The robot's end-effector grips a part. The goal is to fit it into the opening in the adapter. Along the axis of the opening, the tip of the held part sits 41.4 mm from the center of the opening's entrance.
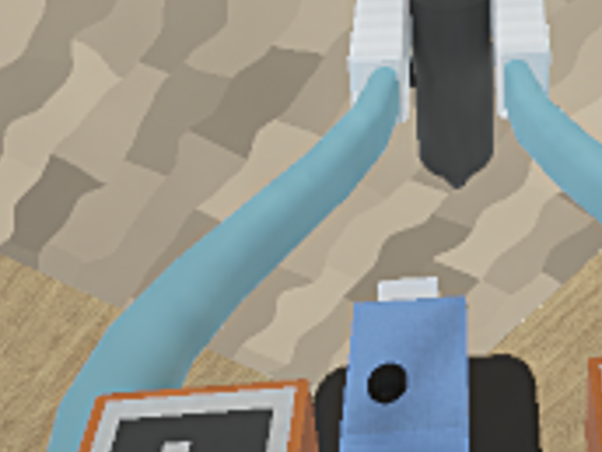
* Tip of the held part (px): (457, 181)
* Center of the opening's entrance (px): (387, 383)
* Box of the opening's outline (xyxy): [366, 362, 408, 404]
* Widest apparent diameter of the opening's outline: 44 px
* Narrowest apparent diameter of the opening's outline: 38 px
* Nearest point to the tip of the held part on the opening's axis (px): (374, 188)
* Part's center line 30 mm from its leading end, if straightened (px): (452, 13)
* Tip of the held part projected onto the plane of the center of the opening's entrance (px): (462, 374)
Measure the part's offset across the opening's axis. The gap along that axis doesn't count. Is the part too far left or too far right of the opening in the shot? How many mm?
Right, 12 mm
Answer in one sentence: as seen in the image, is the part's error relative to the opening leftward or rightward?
Its error is rightward.
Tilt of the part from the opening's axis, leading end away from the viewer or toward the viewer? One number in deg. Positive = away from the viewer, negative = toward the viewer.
2
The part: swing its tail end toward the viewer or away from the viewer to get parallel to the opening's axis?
Away
